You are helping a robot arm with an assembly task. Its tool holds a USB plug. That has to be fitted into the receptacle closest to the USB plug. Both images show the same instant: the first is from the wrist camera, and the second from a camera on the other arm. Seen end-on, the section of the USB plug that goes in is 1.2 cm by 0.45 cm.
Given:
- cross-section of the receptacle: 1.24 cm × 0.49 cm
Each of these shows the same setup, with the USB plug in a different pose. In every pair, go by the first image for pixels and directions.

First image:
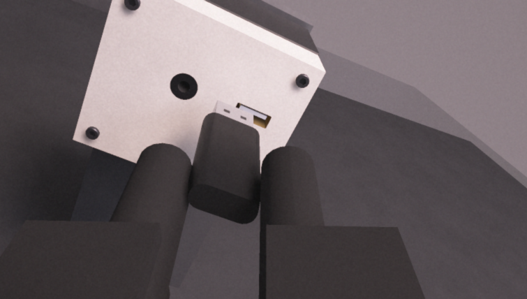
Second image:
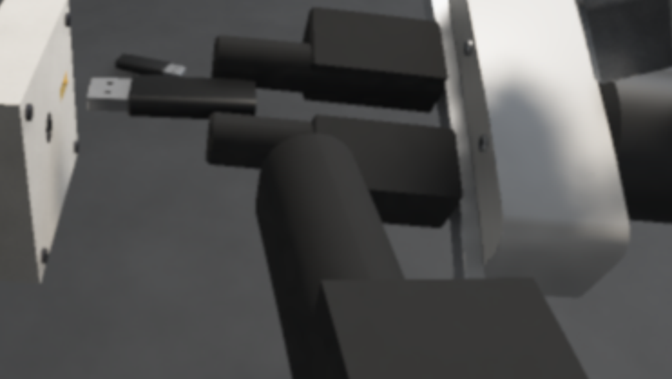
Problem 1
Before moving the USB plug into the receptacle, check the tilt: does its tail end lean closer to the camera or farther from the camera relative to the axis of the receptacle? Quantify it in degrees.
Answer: 0°
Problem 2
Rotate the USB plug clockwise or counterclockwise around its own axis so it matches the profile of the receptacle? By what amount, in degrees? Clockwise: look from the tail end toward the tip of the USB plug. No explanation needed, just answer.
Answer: Clockwise, 1°
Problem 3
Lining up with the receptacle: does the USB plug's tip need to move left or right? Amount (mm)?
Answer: Right, 6 mm
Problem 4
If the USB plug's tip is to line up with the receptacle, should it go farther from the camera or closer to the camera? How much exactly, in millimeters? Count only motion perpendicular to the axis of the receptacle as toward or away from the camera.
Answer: Farther, 4 mm
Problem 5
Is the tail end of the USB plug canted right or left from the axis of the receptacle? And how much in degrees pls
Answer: 0°
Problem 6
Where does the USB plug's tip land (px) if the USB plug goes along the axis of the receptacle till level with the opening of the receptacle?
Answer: [234, 102]
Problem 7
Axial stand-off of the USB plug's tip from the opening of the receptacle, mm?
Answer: 9 mm

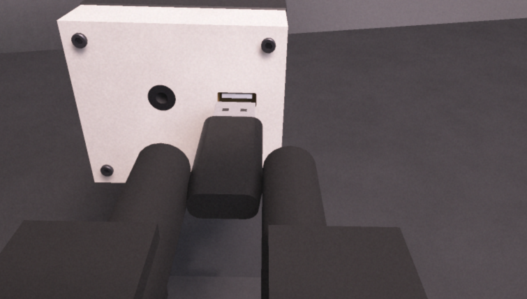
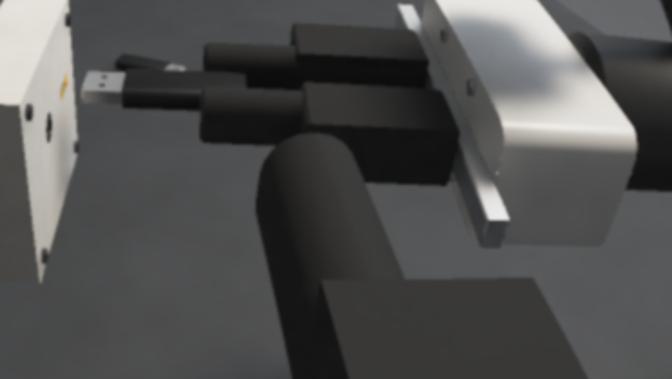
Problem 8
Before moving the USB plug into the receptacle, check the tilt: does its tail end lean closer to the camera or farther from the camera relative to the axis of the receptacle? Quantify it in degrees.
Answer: 0°
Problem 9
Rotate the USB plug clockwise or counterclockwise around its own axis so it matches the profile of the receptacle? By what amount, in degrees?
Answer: 0°
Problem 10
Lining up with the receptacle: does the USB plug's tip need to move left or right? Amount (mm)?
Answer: 0 mm
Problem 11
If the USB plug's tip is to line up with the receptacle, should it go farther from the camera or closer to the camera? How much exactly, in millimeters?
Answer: 0 mm
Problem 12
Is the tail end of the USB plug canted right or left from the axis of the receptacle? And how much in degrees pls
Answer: 0°
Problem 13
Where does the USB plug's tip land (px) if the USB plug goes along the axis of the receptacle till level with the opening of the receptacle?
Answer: [236, 99]
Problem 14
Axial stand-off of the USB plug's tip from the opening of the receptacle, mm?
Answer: 6 mm

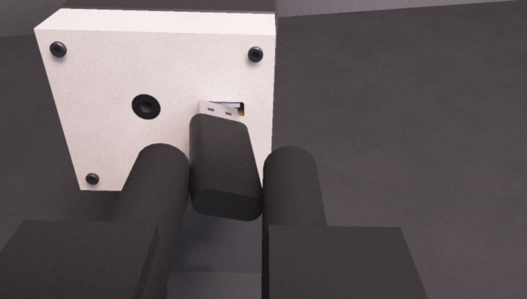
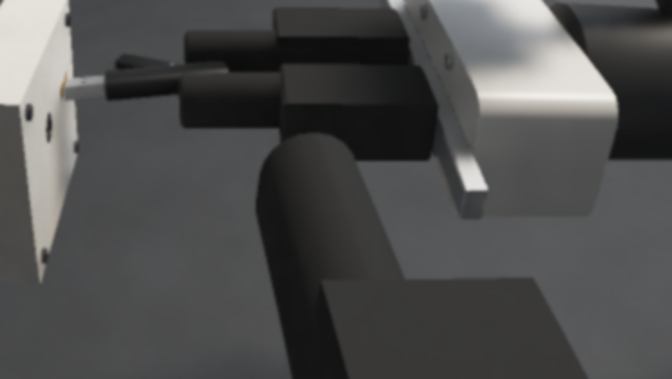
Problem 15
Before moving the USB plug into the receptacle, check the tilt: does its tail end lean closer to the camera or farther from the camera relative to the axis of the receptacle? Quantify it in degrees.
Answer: Closer, 5°
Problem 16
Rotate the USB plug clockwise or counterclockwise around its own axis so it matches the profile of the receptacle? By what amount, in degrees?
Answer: Counterclockwise, 17°
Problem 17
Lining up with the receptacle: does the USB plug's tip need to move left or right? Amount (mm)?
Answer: Right, 2 mm
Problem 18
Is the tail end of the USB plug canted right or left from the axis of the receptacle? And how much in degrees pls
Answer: Right, 8°
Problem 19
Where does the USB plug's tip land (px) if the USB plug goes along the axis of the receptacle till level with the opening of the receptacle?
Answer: [217, 108]
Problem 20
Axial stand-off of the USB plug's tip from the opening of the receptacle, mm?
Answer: 1 mm

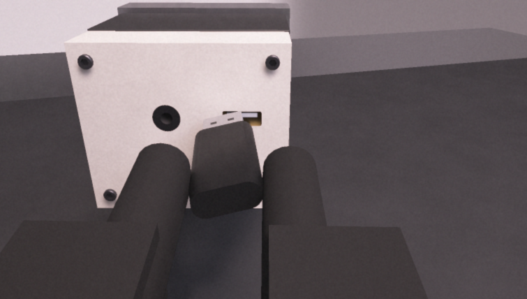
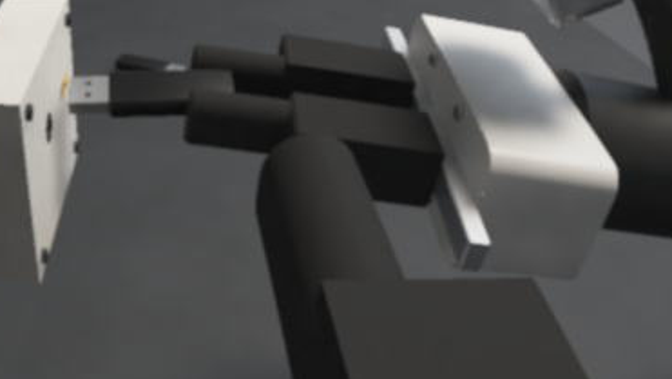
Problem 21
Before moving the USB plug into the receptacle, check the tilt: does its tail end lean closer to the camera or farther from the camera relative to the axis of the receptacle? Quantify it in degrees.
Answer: Closer, 2°
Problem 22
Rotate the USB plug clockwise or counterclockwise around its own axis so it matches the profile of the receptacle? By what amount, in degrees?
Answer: Clockwise, 12°
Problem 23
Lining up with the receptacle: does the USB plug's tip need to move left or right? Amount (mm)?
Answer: Right, 5 mm
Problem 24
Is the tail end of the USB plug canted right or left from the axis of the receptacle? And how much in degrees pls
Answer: Right, 5°
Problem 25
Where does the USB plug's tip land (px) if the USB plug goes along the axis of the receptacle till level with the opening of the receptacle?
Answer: [224, 118]
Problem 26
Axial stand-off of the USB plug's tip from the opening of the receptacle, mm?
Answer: 3 mm
